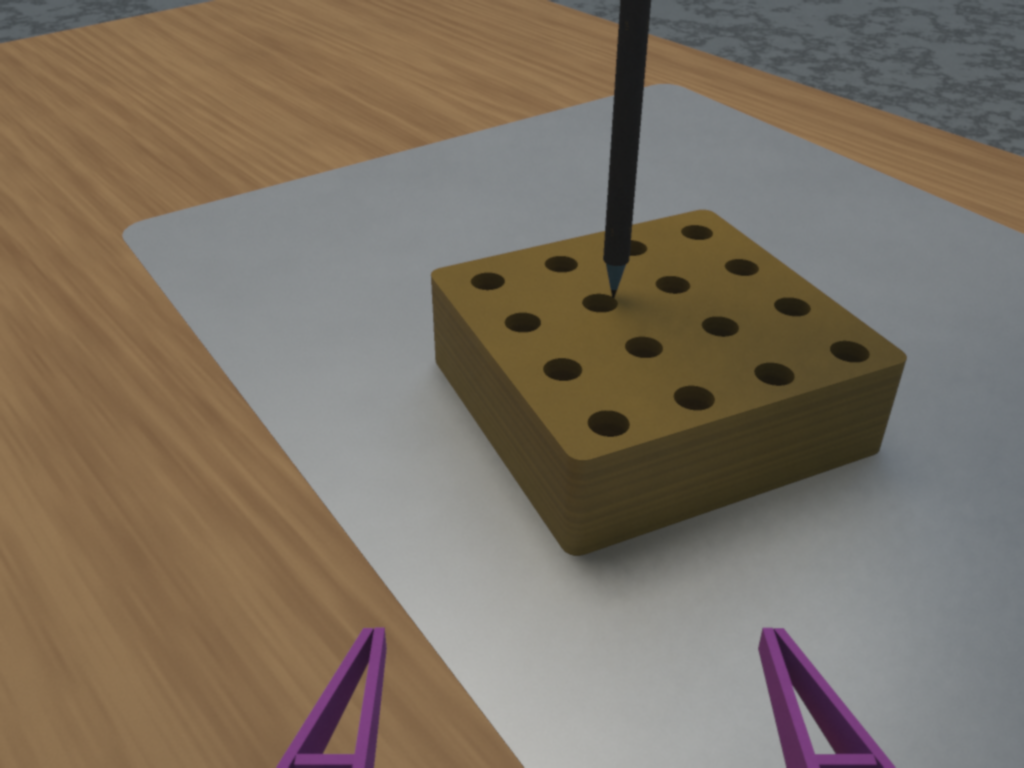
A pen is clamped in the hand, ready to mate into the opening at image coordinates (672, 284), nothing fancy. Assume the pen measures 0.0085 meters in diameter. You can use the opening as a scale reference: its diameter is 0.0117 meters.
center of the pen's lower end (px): (613, 297)
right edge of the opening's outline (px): (690, 286)
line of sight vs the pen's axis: 58.4°
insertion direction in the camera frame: [0.00, 0.80, 0.60]
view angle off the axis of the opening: 59.4°
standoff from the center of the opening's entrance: 0.1 mm
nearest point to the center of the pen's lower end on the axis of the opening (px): (672, 284)
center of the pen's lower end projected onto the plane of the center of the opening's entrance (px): (613, 297)

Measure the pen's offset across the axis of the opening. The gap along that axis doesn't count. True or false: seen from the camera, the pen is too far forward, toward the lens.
True

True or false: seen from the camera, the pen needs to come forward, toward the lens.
False
